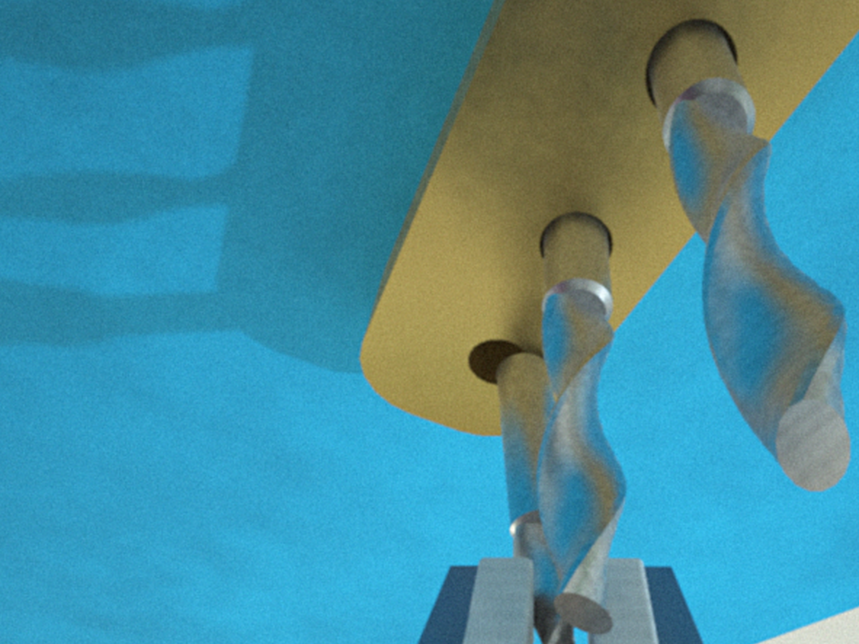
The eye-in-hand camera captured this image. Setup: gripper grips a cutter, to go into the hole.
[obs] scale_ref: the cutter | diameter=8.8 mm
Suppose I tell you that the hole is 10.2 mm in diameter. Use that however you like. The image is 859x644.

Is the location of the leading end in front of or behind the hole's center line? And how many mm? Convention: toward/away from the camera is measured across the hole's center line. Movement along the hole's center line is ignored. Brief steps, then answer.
Leading end at (522, 370), hole at (498, 363)
Gap along the axis ≈ 0.6 mm
Pushed straight in, it lands at (522, 368)
Its miss has a component of 2.9 px away from the viewer
Scale that way ≈ 4.46 px/mm
Offset = 2.9 / 4.46 = 0.7 mm
Final answer: behind, 0.7 mm

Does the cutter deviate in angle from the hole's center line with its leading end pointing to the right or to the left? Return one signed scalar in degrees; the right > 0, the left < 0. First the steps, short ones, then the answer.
Leading end at (522, 370)
30 mm back along its center line: (541, 517)
If it were straight, that would be at (513, 523)
The difference has a component of 27.5 px to the right
At about 7.39 px/mm, that's 27.5 / 7.39 = 3.7 mm
Its back end leans asin(3.7 / 30) = 7° that way, so its leading end points to the left
Final answer: -7

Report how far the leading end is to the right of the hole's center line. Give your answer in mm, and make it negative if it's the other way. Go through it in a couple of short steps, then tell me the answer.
Leading end at (522, 370), hole at (498, 363)
Gap along the axis ≈ 0.6 mm
Pushed straight in, it lands at (522, 368)
Its miss has a component of 24.3 px to the right
Scale that way ≈ 6.05 px/mm
Offset = 24.3 / 6.05 = 4.0 mm
Final answer: 4.0

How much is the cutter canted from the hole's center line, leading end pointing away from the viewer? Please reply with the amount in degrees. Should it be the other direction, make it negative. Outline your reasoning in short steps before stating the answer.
If it were straight, the cutter would be seen about 43° from end-on
It's seen about 41° from end-on
Its back end leans 43 - 41 = 2° toward the viewer, so its leading end points away from the viewer
Final answer: 2
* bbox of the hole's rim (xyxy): [467, 339, 529, 384]
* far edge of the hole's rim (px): (497, 385)
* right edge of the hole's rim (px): (529, 365)
